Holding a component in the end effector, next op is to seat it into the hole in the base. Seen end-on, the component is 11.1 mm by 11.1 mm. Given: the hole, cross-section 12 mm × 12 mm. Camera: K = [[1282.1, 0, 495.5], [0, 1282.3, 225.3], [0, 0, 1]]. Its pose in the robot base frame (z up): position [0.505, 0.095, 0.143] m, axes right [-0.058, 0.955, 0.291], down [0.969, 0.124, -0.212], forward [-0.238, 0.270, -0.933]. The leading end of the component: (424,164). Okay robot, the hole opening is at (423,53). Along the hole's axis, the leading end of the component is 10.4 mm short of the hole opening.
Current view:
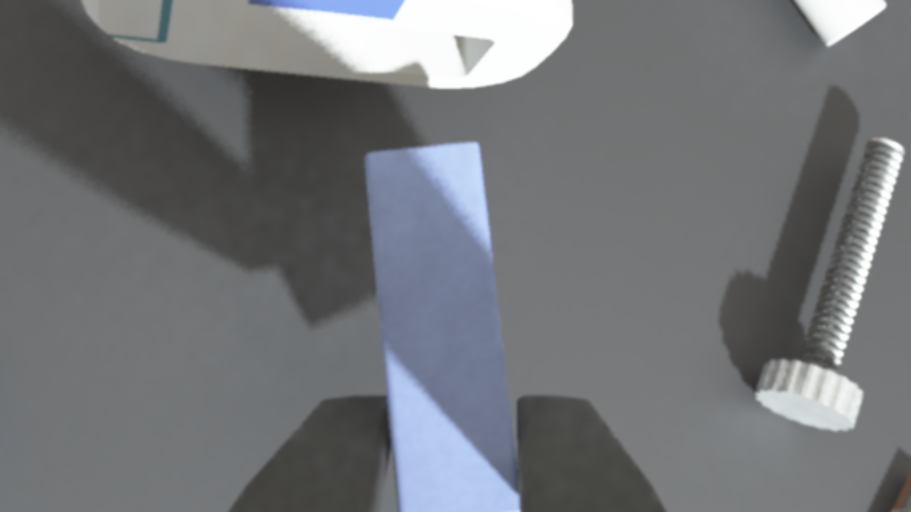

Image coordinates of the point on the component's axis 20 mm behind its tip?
(445,361)

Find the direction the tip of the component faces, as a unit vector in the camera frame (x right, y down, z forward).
[-0.12, -0.95, 0.27]

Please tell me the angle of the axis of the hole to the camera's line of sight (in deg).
70°

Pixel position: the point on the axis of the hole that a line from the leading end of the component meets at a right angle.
(421,154)

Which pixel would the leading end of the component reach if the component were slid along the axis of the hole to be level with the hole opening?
(425,66)

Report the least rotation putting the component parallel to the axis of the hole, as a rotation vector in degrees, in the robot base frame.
[0, 5, -6]

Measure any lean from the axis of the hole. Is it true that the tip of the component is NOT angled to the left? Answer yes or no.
no

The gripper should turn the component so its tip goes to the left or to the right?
So the tip goes to the right.

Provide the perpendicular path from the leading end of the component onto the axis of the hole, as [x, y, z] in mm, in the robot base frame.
[0.1, -1.1, 3.4]

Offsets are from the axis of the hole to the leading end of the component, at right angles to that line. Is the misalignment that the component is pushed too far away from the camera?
Yes

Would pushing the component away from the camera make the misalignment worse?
Yes

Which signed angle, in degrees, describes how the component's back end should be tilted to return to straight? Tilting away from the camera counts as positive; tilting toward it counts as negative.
+4°

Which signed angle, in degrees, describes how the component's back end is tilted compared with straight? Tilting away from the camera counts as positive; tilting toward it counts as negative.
-4°

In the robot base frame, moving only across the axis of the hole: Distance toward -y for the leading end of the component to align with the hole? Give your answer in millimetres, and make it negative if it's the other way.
1.1

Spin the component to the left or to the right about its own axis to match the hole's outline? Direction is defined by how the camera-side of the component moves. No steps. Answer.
right

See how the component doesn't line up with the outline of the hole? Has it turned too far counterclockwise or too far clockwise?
counterclockwise

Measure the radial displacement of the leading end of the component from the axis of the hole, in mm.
3.6 mm
